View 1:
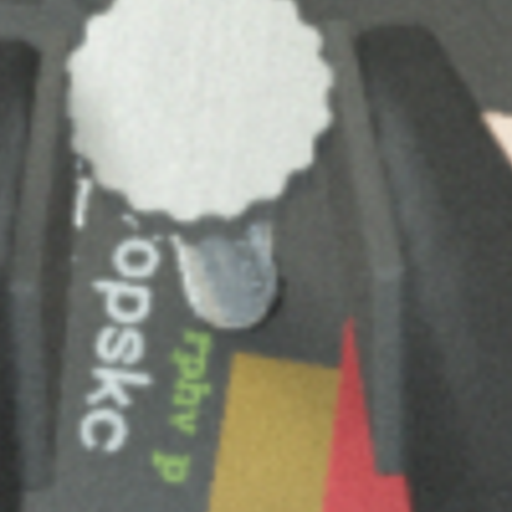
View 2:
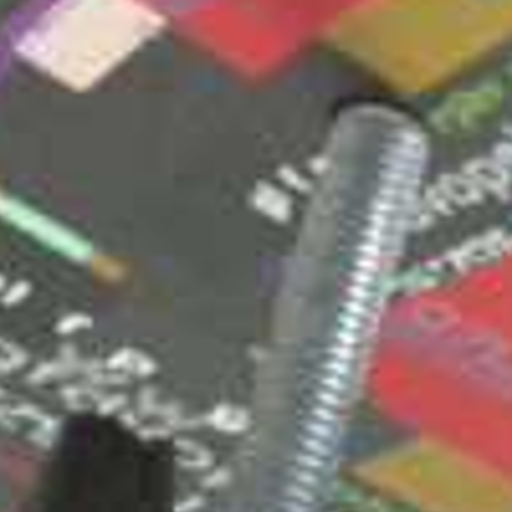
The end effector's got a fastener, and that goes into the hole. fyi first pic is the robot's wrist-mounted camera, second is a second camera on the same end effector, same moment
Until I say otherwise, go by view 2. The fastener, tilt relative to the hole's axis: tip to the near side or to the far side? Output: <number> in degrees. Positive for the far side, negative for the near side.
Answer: -1
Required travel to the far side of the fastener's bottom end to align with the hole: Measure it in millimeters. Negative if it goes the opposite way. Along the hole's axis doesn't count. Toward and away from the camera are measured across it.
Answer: 0.4
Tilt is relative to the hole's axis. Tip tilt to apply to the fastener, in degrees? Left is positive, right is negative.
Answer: -3°
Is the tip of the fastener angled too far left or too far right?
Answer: Too far left
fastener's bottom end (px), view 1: x=231, y=287
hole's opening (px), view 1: x=235, y=284
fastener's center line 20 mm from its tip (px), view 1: x=218, y=212
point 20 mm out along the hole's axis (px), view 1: x=236, y=208
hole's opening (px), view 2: x=378, y=128
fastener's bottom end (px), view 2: x=383, y=131
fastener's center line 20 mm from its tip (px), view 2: x=320, y=339
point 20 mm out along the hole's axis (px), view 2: x=303, y=330
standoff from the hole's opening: 0.4 mm
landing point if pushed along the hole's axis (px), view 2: x=384, y=128
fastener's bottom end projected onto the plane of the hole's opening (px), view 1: x=231, y=289
